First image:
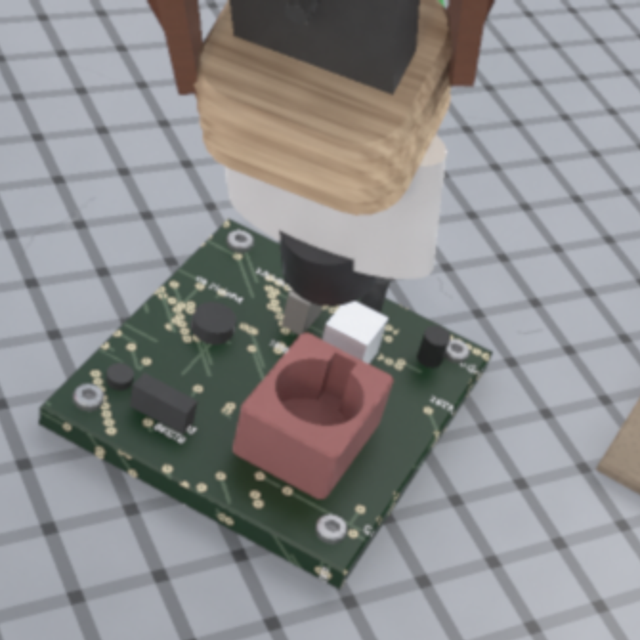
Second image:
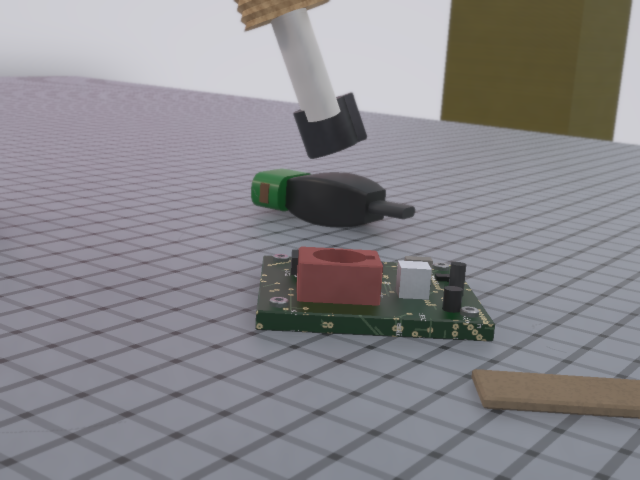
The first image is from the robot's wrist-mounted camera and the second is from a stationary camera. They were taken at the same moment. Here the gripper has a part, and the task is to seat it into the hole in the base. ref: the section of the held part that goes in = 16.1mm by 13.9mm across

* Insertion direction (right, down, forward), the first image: [-0.20, 0.64, 0.75]
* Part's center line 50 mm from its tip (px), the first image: (324, 31)
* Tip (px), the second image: (333, 150)
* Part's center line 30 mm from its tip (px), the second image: (295, 37)

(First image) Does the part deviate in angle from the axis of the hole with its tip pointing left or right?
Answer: Right

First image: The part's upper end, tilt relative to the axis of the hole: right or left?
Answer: Left
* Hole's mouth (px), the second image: (339, 255)
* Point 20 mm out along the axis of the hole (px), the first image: (345, 299)
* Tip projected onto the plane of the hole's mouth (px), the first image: (296, 396)
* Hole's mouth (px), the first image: (319, 391)

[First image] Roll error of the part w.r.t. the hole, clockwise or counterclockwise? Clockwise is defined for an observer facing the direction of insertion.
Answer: Counterclockwise

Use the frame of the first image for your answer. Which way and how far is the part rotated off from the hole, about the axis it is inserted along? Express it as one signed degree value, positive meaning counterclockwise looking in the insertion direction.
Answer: +5°

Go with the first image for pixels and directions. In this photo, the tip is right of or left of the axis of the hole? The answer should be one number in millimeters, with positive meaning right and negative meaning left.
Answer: -3.3

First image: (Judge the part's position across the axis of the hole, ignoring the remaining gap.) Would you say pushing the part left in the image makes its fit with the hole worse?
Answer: Yes

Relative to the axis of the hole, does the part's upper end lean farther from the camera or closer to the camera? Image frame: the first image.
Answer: Closer

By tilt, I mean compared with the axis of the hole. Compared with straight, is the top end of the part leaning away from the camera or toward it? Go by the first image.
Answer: Toward
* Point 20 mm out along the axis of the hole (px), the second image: (345, 180)
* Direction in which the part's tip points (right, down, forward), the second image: [0.33, 0.92, 0.20]

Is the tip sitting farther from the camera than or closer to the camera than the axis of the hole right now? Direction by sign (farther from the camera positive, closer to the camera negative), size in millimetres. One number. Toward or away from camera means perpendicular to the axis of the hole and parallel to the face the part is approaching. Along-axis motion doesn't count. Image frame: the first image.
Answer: -2.4

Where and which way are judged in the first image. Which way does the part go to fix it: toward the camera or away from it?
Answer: Away from the camera, 2.4 mm.
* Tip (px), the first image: (331, 265)
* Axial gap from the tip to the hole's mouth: 27.5 mm
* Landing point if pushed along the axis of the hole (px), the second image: (327, 253)
